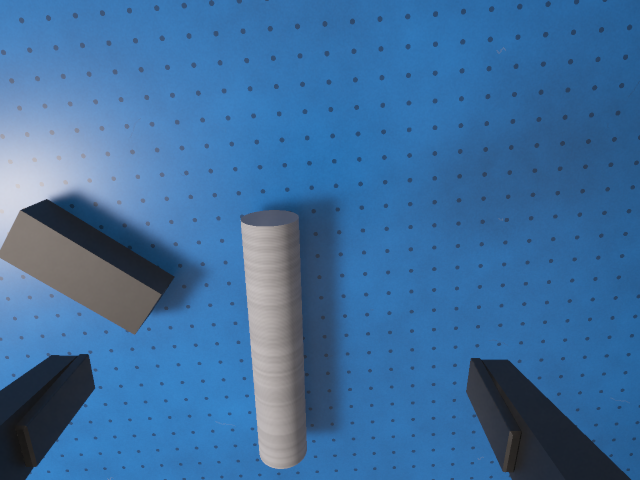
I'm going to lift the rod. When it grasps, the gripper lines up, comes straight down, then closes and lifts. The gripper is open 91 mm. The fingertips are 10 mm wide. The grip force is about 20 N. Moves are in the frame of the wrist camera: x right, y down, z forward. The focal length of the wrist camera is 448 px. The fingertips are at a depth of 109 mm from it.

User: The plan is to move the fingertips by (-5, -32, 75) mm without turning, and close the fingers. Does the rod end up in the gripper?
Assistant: Yes

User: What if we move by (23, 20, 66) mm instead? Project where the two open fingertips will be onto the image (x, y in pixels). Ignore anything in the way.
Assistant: (238, 373) and (471, 375)

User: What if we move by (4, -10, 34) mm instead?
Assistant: (159, 309) and (444, 311)

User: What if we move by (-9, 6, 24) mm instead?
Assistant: (104, 368) and (412, 371)

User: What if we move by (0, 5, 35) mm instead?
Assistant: (148, 354) and (431, 356)

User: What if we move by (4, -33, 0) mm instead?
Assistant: (110, 237) and (485, 240)

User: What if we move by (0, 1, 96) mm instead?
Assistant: (199, 311) and (398, 313)

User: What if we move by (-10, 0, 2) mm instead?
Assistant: (56, 368) and (424, 372)
